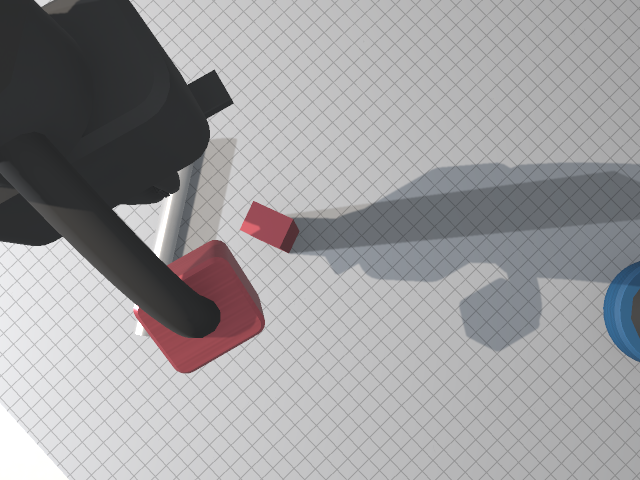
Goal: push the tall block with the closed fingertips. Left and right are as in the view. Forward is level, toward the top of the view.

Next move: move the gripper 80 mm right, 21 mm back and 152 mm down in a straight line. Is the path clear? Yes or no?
No
